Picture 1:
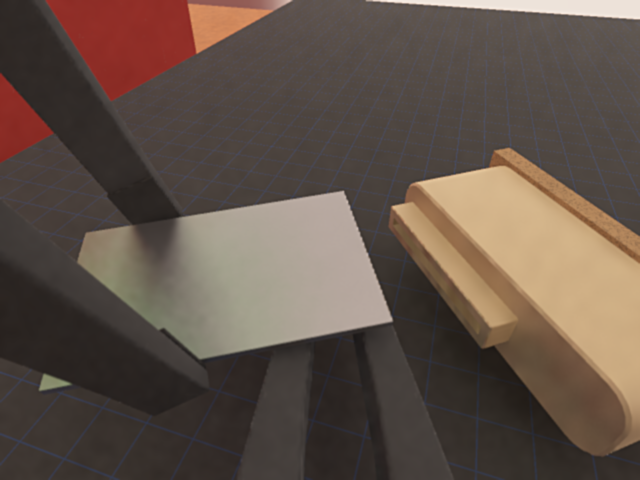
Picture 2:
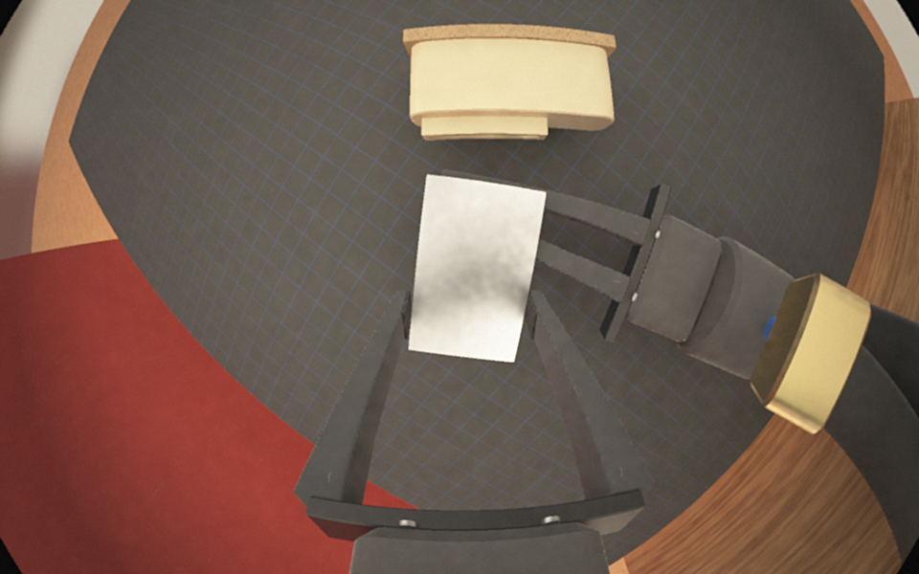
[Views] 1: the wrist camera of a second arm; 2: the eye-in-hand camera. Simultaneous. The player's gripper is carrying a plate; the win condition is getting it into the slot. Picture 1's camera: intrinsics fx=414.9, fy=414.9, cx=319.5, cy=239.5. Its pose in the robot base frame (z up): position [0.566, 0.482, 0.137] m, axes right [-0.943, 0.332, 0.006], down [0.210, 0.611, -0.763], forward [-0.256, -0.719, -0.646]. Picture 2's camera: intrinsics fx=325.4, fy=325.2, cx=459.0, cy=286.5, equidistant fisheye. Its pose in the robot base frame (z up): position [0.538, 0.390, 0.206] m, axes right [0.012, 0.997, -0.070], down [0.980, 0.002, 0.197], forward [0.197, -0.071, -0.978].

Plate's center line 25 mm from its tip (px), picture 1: x=288, y=262
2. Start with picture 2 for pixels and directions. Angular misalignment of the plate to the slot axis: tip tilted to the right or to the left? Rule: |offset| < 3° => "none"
Right
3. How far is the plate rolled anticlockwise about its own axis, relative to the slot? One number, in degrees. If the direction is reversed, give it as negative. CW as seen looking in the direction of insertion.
-4
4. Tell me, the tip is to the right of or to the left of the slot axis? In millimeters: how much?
1 mm right
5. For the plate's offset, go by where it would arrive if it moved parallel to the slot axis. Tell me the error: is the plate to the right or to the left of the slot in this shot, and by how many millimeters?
To the right, 1 millimeter
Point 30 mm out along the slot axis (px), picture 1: x=355, y=287
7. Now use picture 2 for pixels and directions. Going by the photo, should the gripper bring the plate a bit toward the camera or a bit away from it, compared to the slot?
A bit away from the camera, 18 mm.
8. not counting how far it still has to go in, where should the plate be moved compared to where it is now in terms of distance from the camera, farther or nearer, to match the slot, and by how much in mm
farther, 18 mm
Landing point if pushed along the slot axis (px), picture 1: x=440, y=230
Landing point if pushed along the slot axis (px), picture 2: x=486, y=126
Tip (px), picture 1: x=364, y=248
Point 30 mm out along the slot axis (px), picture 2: x=485, y=189
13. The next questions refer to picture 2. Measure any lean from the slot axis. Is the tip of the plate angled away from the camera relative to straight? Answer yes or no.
no
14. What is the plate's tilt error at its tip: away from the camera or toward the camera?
The tip is off by 4° toward the camera.
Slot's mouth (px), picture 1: x=430, y=268
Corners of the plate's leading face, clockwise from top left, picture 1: x=343, y=191, x=393, y=320, x=392, y=325, x=343, y=196
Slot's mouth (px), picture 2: x=484, y=136
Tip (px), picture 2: x=487, y=182
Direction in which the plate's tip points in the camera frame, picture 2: [0.13, -0.95, -0.27]
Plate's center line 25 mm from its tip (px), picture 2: x=480, y=233
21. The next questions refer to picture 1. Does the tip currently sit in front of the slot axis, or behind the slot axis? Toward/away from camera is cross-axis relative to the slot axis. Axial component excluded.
In front
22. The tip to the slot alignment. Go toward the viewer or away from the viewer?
Away
